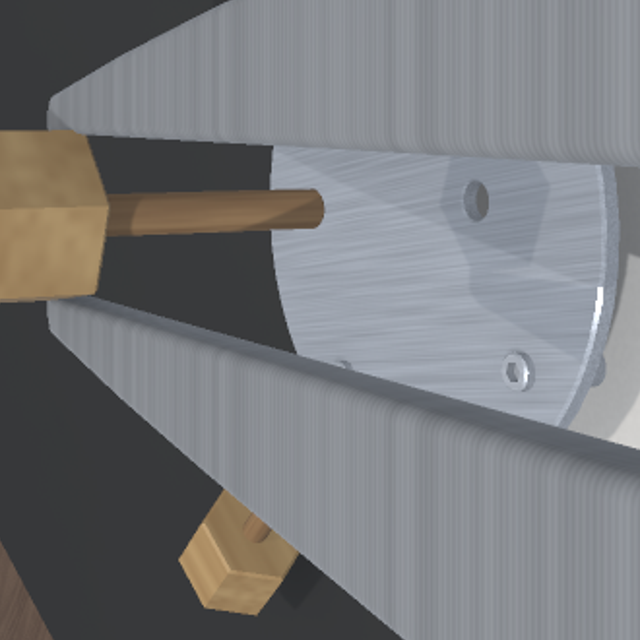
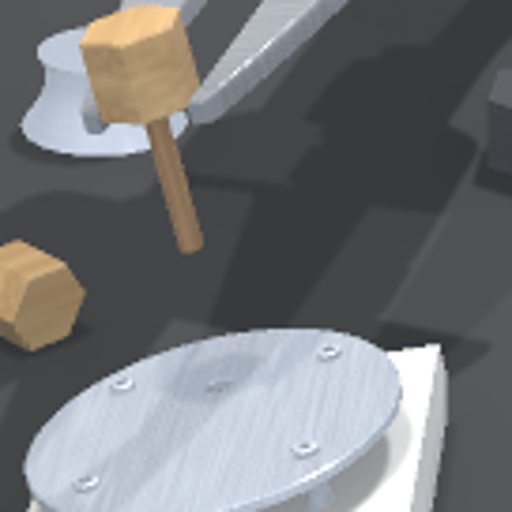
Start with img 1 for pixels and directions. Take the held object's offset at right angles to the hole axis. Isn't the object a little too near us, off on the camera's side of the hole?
Yes
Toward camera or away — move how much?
5 mm away from the camera.
